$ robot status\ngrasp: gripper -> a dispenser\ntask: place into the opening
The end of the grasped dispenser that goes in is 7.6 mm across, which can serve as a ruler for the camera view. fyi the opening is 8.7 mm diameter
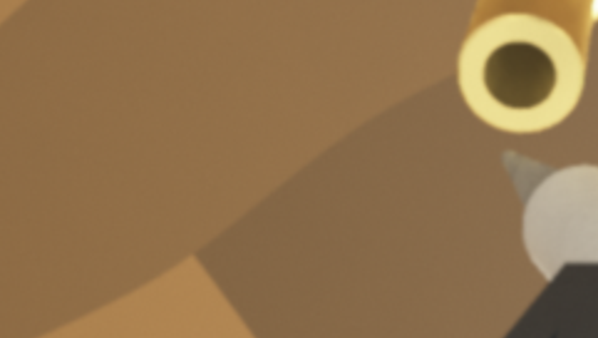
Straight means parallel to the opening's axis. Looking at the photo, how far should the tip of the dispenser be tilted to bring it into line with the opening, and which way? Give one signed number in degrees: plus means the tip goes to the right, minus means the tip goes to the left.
10°
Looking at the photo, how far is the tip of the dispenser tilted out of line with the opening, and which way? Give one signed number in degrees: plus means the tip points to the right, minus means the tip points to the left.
-10°
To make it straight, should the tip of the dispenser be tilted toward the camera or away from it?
The tip should be tilted 19° toward the camera.
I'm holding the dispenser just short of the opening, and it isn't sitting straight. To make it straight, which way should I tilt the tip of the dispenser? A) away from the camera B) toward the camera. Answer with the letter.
B
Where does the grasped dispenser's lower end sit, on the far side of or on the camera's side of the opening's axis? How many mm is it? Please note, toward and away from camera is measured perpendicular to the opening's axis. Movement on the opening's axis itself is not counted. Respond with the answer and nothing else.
Far side, 6.5 mm
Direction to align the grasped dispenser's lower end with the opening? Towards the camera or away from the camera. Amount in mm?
Towards, 6.5 mm
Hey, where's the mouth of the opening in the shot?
(519, 75)
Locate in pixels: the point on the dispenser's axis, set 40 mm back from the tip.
(574, 217)
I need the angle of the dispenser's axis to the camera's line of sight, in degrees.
12 degrees
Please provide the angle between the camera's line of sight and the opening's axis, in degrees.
22 degrees
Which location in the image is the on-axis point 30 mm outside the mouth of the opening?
(492, 185)
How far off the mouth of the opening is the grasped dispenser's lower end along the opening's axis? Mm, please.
8.6 mm
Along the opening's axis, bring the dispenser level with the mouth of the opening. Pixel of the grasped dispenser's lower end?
(514, 127)
